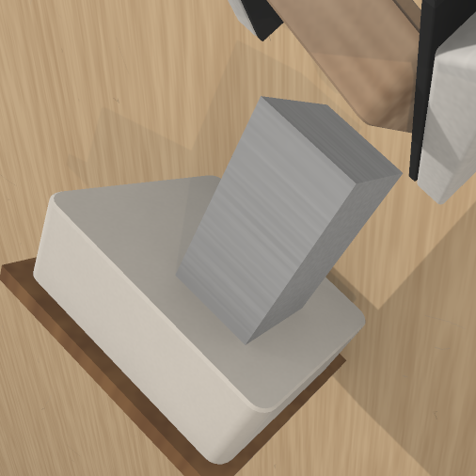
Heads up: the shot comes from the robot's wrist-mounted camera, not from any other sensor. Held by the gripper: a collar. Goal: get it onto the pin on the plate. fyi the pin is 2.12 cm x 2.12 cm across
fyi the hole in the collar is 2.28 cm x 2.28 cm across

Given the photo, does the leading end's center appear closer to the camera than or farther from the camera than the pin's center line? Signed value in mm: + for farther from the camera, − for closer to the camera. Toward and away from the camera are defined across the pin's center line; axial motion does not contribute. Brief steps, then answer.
Leading end at (345,45), pin at (339,138)
Gap along the axis ≈ 15.1 mm
Pushed straight on, it lands at (290,145)
Its miss has a component of 32.9 px closer to the camera
Scale that way ≈ 2.07 px/mm
Offset = 32.9 / 2.07 = 15.9 mm
=> -15.9
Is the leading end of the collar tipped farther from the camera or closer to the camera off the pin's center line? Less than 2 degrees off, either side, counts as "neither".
farther
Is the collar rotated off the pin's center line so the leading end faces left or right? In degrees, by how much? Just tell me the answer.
left, 9 degrees
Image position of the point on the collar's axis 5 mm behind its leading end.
(372,10)
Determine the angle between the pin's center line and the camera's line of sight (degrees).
73 degrees
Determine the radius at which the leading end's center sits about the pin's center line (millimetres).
17.0 mm
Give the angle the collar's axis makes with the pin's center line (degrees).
9 degrees
